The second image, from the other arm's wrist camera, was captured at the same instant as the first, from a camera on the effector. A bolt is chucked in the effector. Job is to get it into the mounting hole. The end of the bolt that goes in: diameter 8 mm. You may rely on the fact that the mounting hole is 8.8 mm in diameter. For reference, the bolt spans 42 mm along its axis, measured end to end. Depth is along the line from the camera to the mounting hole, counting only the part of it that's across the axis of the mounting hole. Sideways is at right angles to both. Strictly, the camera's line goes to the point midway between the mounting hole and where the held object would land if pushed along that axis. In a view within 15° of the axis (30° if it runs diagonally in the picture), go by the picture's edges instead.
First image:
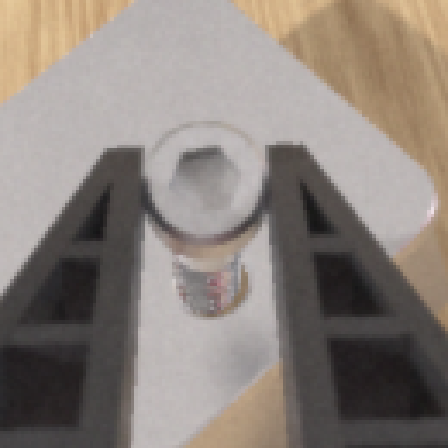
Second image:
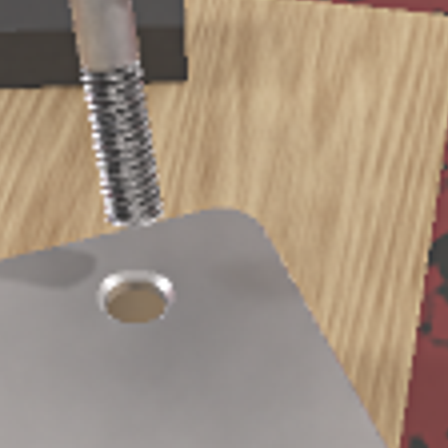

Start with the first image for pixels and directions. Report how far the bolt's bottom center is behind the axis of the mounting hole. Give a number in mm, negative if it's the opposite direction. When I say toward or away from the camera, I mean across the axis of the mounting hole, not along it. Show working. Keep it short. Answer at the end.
The first image: bottom at (207, 281), mounting hole at (213, 280)
The second image: bottom at (135, 217), mounting hole at (135, 296)
Let g be the gap along the axis, d the offset away from the first image's camera, and s the offset to the right in the first image
s ≈ -0.7 mm
In the first image it looks 0.3 mm out along the axis: 0.52 g + 0.86 d = 0.3
In the second image it looks 10.5 mm out along the axis: 0.73 g - 0.68 d - 0.02 s = 10.5
Solving: g = 9.4 mm, d = -5.3 mm
Answer: -5.3
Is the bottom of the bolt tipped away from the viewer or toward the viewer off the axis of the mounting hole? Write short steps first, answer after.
Bottom at (207, 281)
30 mm back along its center line: (206, 213)
If it were straight, that would be at (140, 145)
The difference has a component of 80.1 px toward the viewer
At about 7.98 px/mm, that's 80.1 / 7.98 = 10.0 mm
Its rear end leans asin(10.0 / 30) = 19° that way, so its bottom points away from the viewer
Answer: away
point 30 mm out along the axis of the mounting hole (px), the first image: (151, 153)
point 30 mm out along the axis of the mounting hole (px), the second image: (126, 117)
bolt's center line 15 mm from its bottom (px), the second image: (117, 108)
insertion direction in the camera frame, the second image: [-0.01, 0.58, 0.81]
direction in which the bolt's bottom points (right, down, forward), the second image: [0.12, 0.81, 0.57]
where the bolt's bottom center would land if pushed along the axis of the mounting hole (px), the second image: (138, 269)
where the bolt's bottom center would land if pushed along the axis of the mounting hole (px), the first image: (225, 317)
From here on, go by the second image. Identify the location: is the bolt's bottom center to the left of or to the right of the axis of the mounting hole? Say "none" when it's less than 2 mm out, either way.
none
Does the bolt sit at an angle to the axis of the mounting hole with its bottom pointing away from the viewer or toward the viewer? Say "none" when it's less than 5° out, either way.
toward
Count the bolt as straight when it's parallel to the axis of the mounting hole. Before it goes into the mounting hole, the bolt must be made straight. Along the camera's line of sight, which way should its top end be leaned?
Toward the camera
